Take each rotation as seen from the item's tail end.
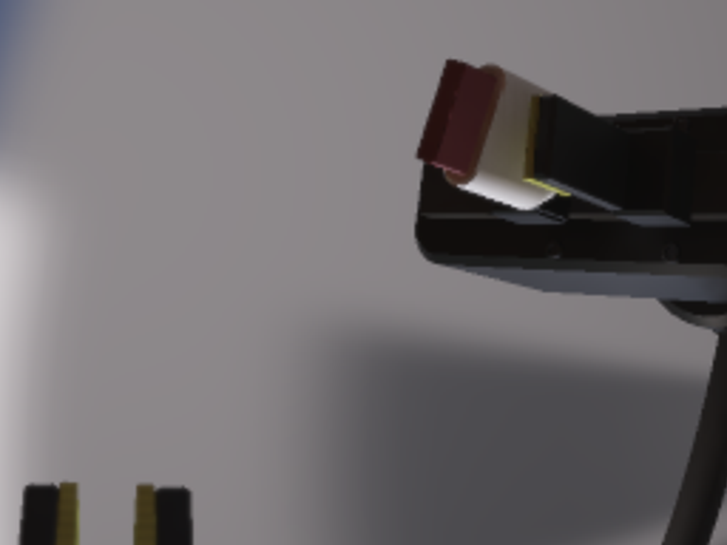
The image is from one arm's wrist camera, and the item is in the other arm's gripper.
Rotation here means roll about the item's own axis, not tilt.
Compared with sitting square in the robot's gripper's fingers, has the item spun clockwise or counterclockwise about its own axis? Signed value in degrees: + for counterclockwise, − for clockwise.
+15.7
